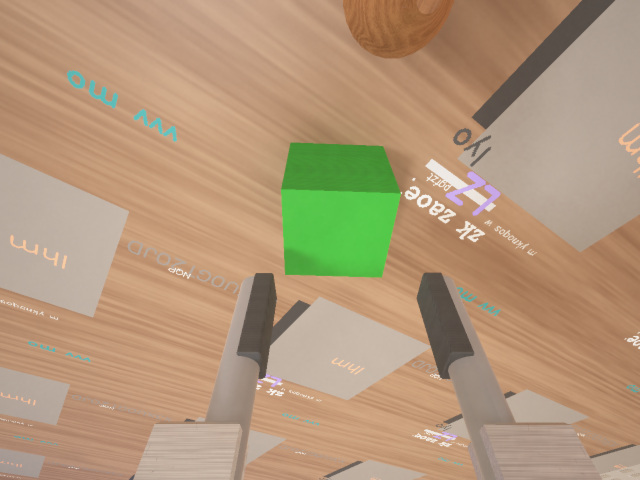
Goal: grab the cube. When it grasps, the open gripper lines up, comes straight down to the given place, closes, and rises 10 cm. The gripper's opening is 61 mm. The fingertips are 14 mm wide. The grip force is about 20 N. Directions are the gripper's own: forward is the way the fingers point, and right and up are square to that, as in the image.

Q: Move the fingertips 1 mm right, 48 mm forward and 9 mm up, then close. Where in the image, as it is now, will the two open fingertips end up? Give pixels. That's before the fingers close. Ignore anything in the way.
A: (286, 206) and (402, 205)

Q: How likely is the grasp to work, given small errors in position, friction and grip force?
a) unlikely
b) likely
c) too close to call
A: c

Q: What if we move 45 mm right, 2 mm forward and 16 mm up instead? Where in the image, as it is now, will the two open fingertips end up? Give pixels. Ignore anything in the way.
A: (384, 254) and (540, 253)

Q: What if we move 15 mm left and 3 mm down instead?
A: (240, 290) and (381, 290)

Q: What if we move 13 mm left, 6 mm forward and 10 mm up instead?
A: (244, 257) and (389, 257)

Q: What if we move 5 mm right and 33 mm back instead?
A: (278, 357) and (456, 357)
